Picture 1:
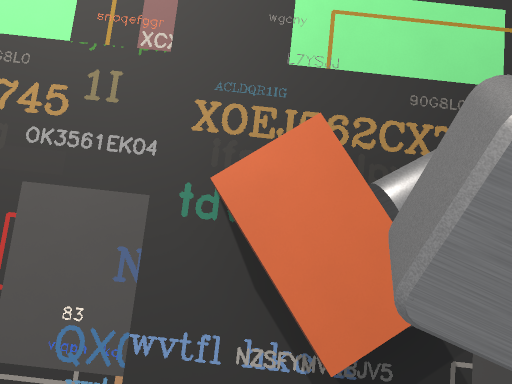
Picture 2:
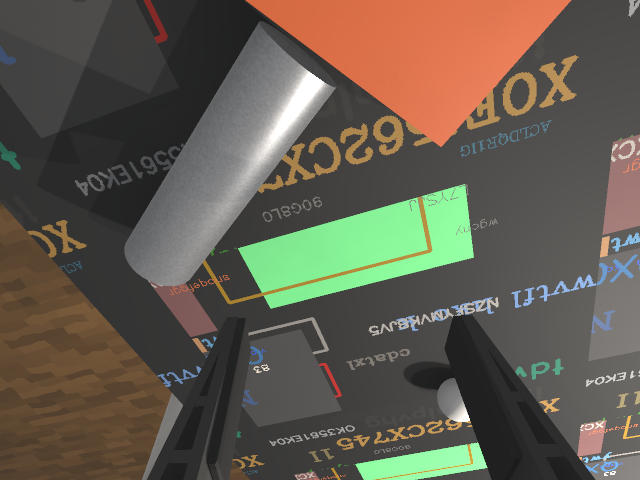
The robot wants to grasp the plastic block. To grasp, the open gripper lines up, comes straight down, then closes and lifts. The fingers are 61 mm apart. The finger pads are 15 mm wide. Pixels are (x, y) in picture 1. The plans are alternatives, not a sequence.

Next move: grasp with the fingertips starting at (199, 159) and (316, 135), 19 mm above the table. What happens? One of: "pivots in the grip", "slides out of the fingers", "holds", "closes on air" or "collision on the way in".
collision on the way in

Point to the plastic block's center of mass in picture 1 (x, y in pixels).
(320, 241)

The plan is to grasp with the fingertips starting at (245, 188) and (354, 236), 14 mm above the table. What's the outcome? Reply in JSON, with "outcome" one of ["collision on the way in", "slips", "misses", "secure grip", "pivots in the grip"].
{"outcome": "collision on the way in"}
